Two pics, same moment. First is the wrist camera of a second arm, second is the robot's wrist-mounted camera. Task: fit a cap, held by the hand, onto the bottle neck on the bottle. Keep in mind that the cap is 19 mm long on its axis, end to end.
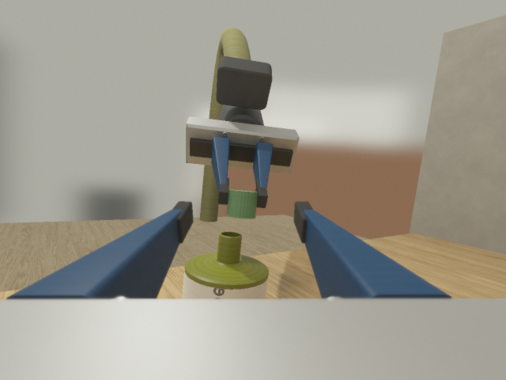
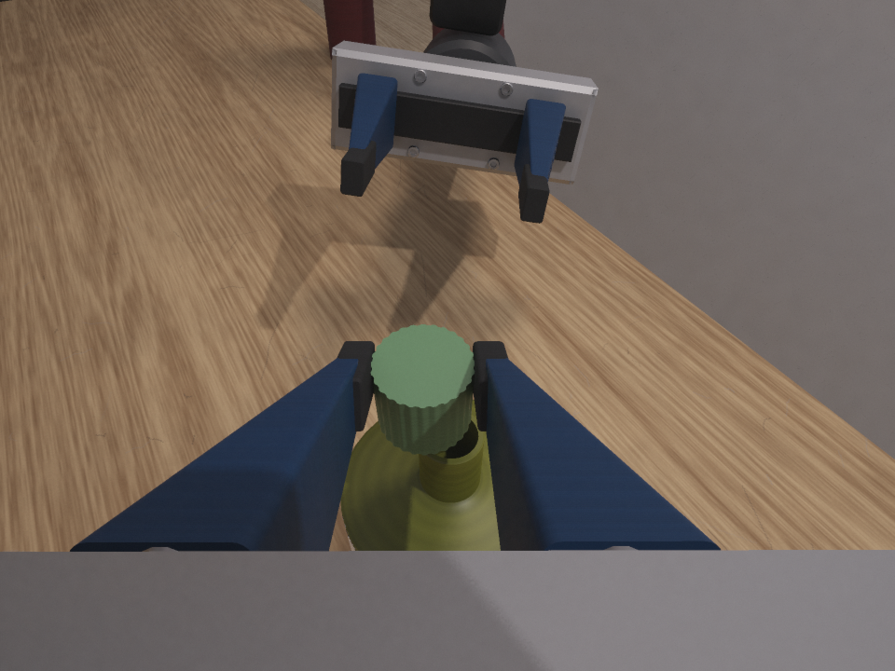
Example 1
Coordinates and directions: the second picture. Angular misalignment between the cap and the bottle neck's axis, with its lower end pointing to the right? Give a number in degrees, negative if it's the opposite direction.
0
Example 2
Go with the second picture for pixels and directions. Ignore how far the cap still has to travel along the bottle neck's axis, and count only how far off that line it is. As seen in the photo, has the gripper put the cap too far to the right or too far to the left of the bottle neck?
It has put it too far to the left.
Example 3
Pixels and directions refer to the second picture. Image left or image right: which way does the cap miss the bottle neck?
Image left
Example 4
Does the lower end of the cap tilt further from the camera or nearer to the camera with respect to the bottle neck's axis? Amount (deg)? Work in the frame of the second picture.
4° further
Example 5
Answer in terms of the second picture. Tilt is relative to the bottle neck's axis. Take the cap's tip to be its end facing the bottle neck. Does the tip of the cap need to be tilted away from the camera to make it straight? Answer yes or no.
no
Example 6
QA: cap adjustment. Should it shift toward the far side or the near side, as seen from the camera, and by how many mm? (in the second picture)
Far side, 3 mm
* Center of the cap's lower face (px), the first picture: [240, 216]
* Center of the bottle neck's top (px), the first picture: [230, 234]
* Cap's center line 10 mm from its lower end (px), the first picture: [242, 202]
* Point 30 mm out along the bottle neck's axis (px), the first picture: [234, 192]
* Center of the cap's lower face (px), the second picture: [424, 413]
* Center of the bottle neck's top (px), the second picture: [451, 434]
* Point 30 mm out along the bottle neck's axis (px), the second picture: [453, 353]
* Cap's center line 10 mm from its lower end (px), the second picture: [423, 388]
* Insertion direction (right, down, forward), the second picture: [-0.01, 0.69, 0.72]
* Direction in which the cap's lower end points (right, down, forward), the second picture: [-0.01, 0.64, 0.77]
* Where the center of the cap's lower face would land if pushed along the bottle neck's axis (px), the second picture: [425, 444]
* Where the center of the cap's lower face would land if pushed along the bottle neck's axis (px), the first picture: [239, 234]
